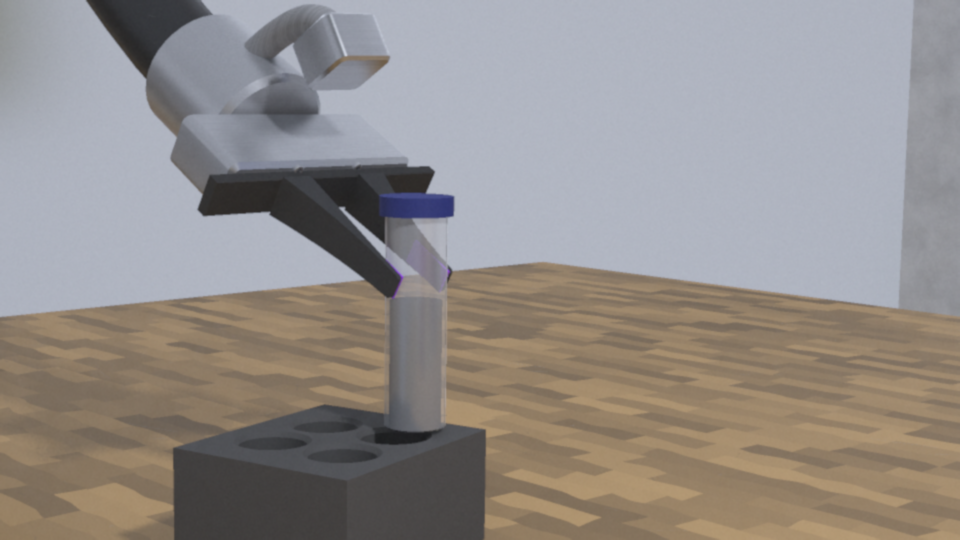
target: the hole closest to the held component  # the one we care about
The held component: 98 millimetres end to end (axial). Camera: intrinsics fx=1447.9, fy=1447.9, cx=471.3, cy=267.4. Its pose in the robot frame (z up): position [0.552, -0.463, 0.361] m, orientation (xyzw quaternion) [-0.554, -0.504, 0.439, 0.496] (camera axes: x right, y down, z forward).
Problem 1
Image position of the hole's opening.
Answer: [393, 435]

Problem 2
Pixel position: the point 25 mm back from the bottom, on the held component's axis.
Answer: [415, 368]

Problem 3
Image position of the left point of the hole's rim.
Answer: [360, 435]

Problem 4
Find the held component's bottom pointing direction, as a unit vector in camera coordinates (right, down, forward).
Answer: [-0.01, 0.99, 0.12]

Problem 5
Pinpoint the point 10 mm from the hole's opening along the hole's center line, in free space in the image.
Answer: [393, 411]

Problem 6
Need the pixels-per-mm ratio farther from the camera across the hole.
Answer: 0.6

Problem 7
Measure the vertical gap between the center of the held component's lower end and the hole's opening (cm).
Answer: 0.18

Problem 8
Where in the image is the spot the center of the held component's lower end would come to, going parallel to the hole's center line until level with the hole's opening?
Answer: [414, 430]

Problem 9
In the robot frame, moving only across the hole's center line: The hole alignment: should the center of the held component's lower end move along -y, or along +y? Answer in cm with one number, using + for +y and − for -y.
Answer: -0.93

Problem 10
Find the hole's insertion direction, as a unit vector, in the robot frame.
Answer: [0.00, 0.00, -1.00]

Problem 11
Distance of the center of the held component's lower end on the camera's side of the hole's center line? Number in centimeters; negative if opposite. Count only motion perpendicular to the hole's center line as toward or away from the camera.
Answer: -0.83

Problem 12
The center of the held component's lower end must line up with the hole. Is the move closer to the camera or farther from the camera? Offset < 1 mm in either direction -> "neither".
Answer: Closer

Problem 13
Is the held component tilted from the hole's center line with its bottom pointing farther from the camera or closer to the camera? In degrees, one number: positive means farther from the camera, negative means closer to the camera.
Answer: 0.0

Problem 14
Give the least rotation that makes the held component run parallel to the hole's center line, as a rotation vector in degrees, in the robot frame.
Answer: [0, 0, 0]
